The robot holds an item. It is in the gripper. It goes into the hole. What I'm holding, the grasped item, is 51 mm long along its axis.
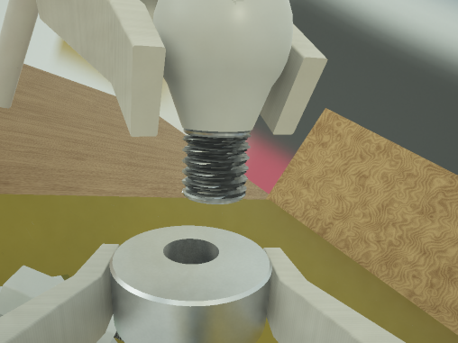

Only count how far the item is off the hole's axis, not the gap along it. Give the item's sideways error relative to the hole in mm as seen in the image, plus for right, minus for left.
+6.0 mm

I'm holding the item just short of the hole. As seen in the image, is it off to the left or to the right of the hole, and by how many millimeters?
To the right, 6.0 mm

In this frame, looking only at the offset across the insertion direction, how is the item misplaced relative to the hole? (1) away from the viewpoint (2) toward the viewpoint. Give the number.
2

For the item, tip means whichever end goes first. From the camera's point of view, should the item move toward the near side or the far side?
Toward the far side.
